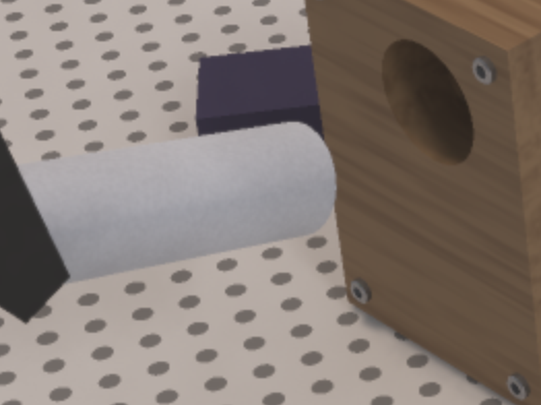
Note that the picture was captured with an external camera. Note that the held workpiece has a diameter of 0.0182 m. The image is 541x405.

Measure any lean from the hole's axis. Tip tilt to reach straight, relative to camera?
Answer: 14° toward the camera.
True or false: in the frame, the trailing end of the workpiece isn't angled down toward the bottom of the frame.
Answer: True
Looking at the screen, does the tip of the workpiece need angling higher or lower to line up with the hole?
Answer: Higher
